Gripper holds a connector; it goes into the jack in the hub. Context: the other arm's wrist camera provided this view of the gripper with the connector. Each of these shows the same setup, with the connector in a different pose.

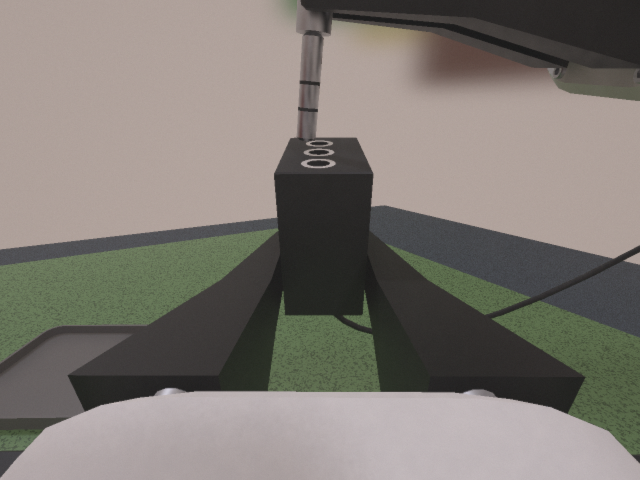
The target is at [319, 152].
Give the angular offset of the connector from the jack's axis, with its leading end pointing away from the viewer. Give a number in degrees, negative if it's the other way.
-3

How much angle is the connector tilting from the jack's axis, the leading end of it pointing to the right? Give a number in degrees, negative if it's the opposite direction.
-6

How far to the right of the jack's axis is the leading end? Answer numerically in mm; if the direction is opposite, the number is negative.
-4
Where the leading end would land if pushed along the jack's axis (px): [306, 151]

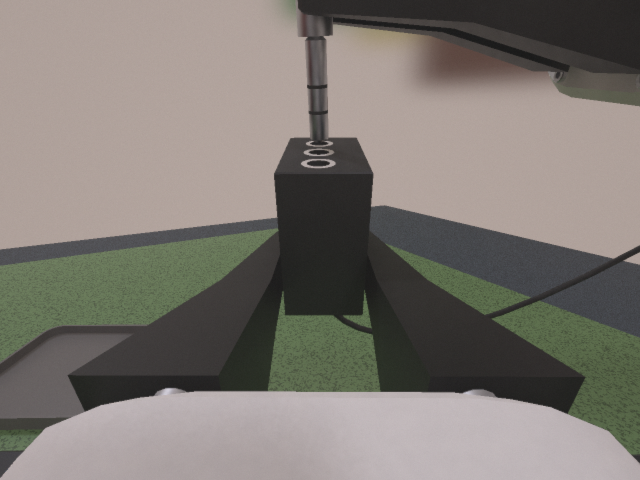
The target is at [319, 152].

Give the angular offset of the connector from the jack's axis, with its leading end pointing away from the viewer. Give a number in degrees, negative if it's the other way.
4

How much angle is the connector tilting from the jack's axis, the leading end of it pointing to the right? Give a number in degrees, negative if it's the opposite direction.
2

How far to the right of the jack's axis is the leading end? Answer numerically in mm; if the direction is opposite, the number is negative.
0
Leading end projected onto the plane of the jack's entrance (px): [319, 149]

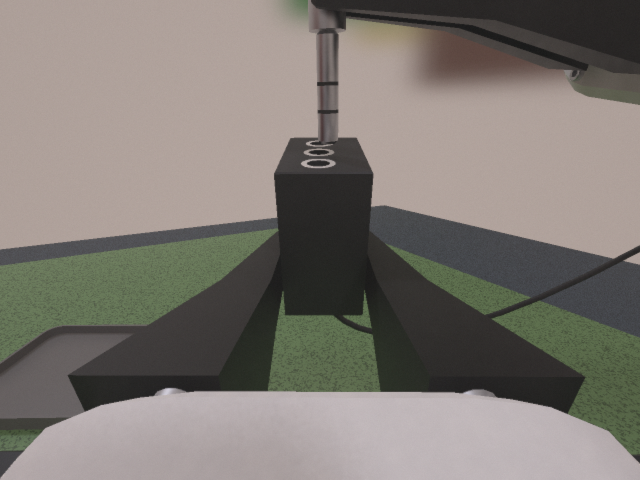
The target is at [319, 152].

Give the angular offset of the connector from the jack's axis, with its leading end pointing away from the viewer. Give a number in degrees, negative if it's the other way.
-2

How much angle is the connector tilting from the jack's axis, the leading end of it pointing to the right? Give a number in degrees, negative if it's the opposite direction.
1

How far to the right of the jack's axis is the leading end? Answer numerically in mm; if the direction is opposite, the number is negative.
3
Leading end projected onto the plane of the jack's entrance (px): [328, 155]

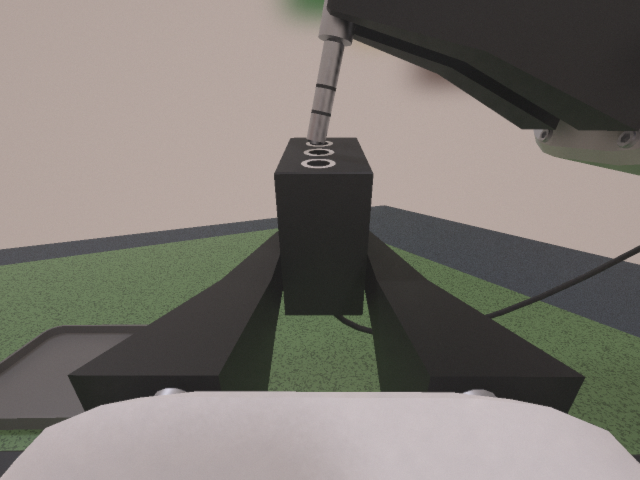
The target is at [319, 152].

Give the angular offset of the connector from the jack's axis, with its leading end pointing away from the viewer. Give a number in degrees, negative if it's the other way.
-9

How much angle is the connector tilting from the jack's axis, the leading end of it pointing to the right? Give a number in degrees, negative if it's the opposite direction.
-12

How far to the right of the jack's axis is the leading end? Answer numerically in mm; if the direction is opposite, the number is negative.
-1
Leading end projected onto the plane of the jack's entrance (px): [315, 152]

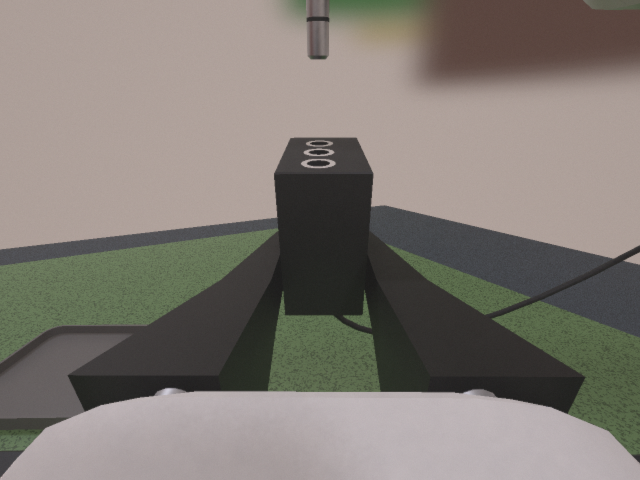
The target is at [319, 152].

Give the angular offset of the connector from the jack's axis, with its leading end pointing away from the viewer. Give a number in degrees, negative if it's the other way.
0

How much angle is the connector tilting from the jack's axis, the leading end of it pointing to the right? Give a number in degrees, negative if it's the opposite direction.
0

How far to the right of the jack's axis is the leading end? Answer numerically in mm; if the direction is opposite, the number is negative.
0
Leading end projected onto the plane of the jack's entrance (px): [319, 152]

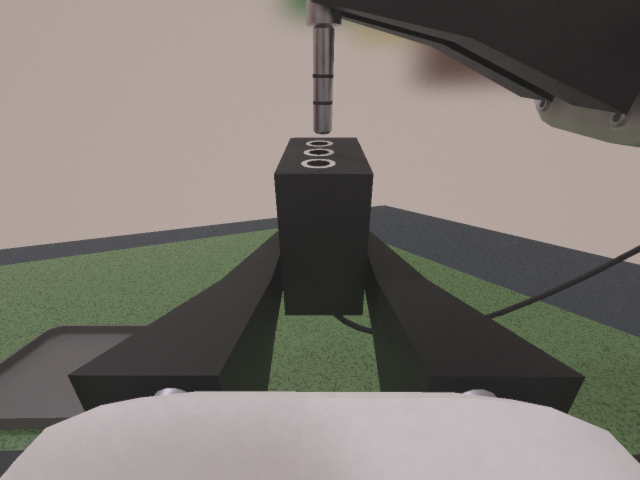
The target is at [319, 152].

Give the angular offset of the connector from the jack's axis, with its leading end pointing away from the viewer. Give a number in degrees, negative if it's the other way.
0

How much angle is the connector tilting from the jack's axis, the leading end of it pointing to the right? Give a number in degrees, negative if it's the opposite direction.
-1

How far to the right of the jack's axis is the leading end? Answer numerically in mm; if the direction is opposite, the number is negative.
1
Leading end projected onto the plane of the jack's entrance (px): [322, 150]

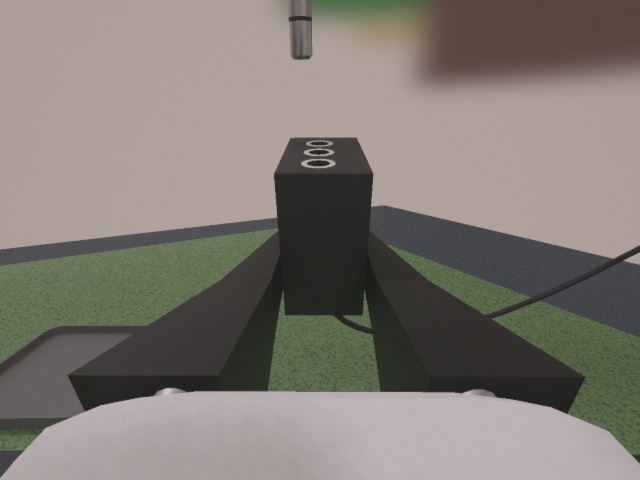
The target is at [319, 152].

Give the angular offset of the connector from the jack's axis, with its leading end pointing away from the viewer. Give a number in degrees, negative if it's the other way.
0

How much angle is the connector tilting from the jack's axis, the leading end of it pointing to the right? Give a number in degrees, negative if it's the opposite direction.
0

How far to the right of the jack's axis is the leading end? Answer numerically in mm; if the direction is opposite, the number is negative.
-5
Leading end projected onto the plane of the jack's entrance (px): [304, 153]

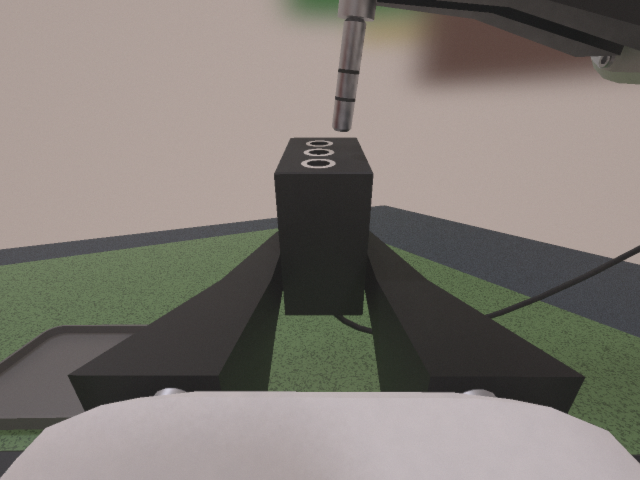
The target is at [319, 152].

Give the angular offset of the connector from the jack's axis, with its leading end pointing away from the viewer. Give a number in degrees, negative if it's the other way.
0

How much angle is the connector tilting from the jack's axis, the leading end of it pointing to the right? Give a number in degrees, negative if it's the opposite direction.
-6

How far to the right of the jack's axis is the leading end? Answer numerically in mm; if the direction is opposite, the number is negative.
7
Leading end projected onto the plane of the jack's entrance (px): [340, 152]
